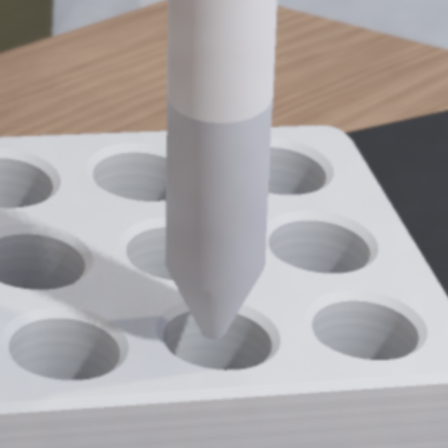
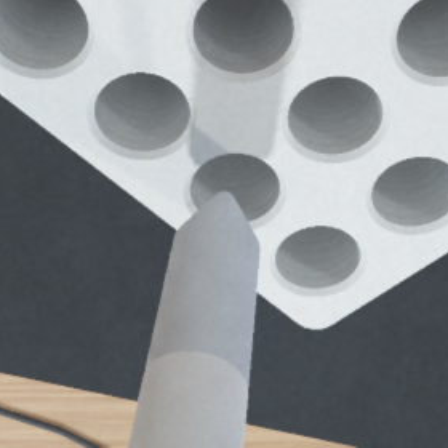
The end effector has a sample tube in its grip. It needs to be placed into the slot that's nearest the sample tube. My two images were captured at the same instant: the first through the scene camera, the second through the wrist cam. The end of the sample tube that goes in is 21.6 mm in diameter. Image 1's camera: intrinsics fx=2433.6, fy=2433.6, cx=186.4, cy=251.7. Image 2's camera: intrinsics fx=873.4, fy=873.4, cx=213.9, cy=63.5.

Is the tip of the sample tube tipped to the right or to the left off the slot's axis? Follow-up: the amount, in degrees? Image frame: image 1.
4.9° right
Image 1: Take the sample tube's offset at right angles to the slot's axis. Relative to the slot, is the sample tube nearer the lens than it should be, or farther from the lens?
Nearer
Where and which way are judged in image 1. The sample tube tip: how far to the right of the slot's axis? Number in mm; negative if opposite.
-1
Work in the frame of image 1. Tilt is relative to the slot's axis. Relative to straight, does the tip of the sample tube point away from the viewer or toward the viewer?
away
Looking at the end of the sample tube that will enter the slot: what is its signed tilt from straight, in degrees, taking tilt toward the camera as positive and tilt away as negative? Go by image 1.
-5.1°
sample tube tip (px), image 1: (213, 331)
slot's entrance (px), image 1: (218, 333)
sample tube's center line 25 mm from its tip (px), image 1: (215, 240)
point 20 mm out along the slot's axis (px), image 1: (229, 258)
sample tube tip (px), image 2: (224, 199)
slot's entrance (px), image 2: (235, 193)
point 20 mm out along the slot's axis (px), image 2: (237, 246)
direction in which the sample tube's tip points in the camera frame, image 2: [0.10, -0.48, 0.87]
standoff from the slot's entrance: 2 mm
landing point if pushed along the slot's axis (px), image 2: (223, 193)
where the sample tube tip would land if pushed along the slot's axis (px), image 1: (212, 340)
